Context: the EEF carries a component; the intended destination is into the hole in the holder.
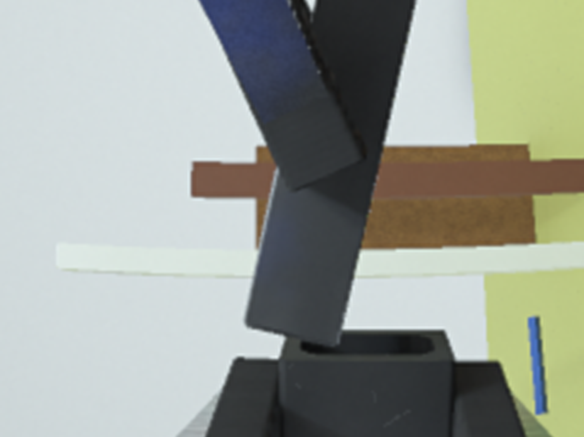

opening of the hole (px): (366, 344)
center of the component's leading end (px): (290, 334)
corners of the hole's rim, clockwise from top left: (302, 333), (430, 333), (437, 355), (297, 354)
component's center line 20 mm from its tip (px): (318, 208)
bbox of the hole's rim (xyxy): [297, 333, 437, 355]
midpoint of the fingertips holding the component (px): (333, 163)
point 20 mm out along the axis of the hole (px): (367, 225)
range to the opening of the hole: 13.7 cm
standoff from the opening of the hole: 5 mm
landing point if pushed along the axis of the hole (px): (290, 362)

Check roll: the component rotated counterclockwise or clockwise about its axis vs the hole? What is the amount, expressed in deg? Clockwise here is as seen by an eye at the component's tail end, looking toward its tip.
counterclockwise, 1.9°

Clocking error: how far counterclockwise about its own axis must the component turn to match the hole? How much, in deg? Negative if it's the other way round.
-1.9

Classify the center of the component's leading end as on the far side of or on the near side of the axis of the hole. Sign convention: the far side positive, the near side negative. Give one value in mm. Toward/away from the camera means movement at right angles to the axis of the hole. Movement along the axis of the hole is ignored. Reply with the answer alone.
-10

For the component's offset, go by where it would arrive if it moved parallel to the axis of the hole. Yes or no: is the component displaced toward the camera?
Yes

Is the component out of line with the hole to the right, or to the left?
left

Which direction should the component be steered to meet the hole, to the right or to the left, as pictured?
It should be steered to the right.

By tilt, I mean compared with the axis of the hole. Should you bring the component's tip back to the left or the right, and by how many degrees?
The right, 12.1°

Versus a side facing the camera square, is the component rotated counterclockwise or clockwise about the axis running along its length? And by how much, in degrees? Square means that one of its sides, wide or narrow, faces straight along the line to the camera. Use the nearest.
counterclockwise, 0.8°
